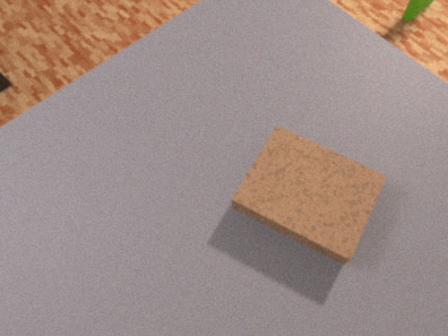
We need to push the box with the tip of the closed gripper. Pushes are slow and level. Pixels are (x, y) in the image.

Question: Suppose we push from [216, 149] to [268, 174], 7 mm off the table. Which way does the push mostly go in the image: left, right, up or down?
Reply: right

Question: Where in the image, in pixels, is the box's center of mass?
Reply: [308, 192]

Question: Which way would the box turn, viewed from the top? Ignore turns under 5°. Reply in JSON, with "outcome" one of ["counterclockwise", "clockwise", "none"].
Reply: {"outcome": "none"}
